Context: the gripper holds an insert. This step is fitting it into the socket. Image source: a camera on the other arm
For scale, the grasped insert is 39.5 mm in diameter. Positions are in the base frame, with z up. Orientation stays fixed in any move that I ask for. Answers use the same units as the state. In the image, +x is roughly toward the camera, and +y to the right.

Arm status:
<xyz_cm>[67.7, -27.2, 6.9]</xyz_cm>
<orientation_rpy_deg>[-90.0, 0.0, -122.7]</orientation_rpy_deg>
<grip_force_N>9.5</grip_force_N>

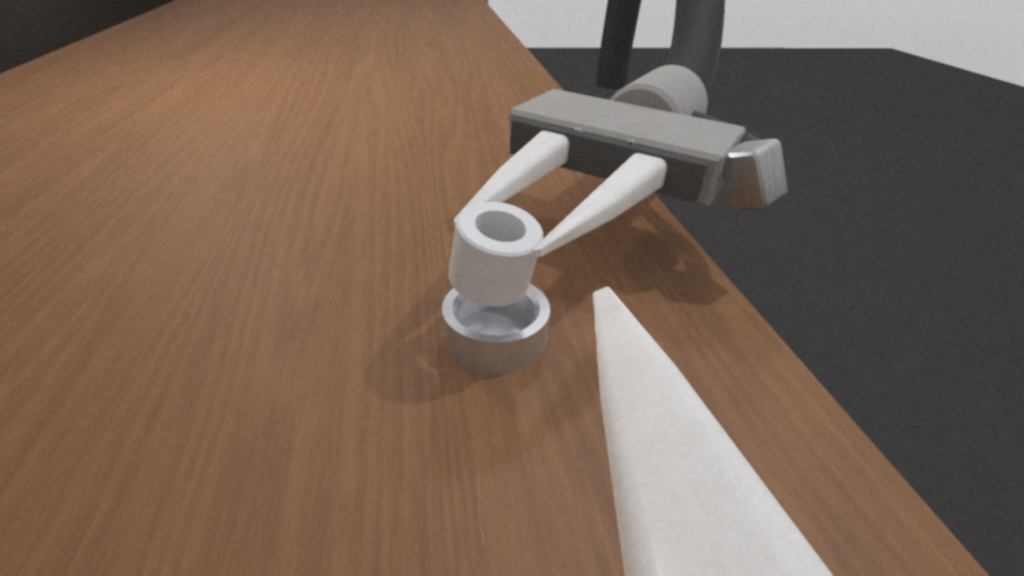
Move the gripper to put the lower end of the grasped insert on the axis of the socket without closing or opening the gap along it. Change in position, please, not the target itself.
[-0.6, 0.4, 0.0]
